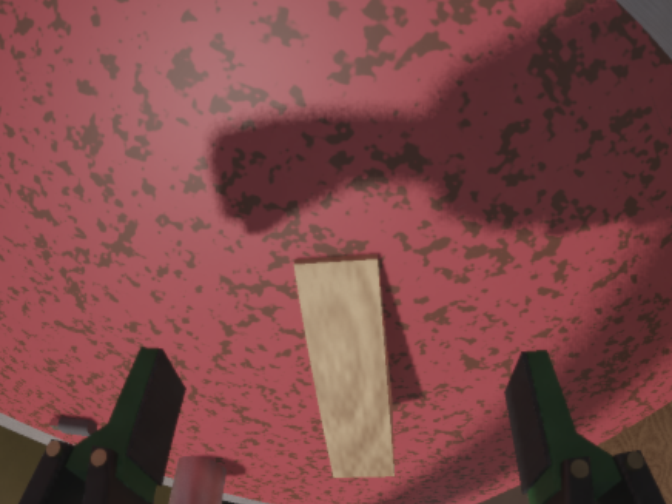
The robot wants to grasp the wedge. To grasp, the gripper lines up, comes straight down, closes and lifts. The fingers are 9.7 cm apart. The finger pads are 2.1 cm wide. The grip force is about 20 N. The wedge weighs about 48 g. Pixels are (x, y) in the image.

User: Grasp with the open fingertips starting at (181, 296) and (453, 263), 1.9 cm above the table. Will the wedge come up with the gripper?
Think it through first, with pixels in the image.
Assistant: Way in: clear.
Between the pads: nothing. They close 1.5 cm short of it.
Answer: No
